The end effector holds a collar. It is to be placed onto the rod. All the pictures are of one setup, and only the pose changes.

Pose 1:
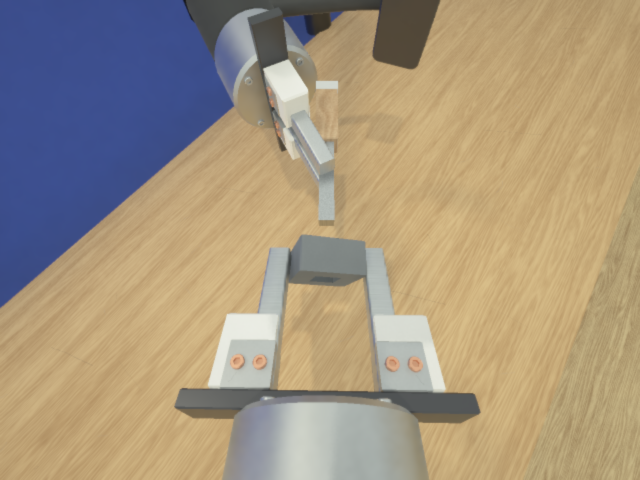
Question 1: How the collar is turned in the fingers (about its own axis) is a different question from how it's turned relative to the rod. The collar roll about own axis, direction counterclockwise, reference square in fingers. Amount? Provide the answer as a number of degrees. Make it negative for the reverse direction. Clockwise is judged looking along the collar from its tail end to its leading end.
-17

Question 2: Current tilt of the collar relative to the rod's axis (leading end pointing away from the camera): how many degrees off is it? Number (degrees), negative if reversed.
0

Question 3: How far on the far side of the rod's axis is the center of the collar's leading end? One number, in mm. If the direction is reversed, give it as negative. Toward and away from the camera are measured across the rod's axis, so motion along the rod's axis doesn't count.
-3.1

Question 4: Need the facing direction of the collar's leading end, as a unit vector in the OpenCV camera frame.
[0.01, -0.94, 0.34]

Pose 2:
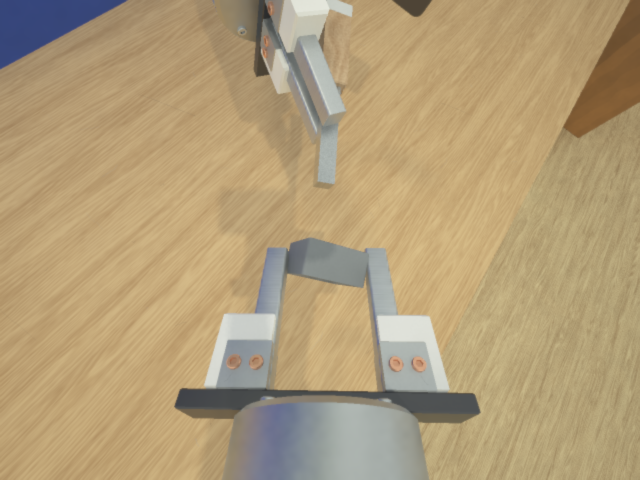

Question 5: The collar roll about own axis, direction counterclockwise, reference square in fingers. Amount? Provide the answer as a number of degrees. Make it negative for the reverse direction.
-24

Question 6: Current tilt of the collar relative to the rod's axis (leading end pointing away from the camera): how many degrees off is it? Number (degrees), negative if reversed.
2

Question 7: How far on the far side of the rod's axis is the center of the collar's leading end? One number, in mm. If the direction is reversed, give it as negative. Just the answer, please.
12.5

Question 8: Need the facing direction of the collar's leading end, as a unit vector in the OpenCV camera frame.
[0.20, -0.96, 0.18]
